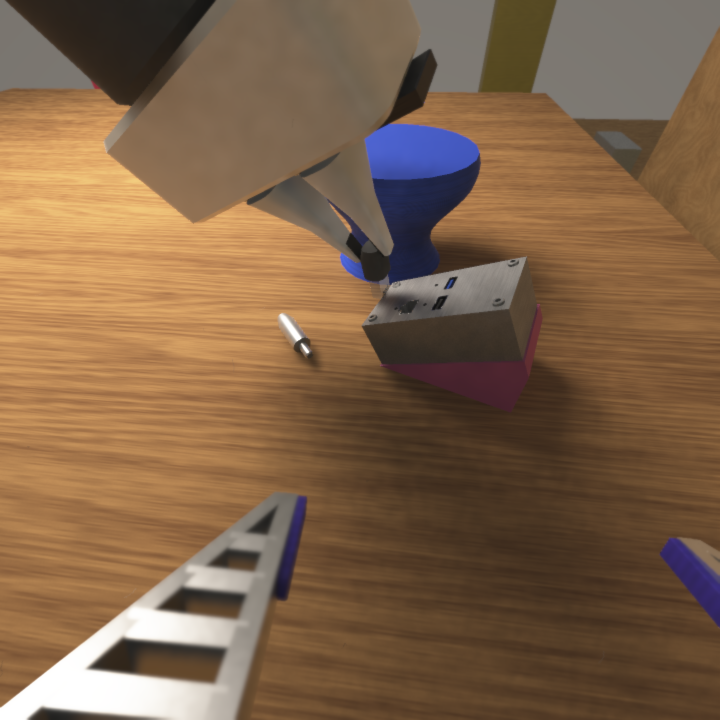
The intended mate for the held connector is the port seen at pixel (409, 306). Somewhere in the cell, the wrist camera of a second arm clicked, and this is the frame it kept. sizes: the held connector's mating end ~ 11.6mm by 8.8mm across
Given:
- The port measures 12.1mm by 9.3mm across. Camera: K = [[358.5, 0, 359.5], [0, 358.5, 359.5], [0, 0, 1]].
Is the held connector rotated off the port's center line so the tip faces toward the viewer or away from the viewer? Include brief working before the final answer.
If it were straight, the held connector would be seen about 67° from end-on
It's seen about 50° from end-on
Its tail end leans 67 - 50 = 17° toward the viewer, so its tip points away from the viewer
Answer: Away
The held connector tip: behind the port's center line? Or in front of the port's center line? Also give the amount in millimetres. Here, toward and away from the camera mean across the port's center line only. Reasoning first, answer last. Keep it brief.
Tip at [381, 292], port at [409, 306]
Gap along the axis ≈ 3.7 mm
Pushed straight in, it lands at [383, 297]
Its miss has a component of 19.2 px away from the viewer
Scale that way ≈ 0.72 px/mm
Offset = 19.2 / 0.72 = 26.7 mm
Answer: 26.7 mm behind
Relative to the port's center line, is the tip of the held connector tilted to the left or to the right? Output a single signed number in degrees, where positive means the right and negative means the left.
-11
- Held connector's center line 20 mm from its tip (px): [376, 265]
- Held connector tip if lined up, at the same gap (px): [406, 301]
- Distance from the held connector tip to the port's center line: 28.9 mm
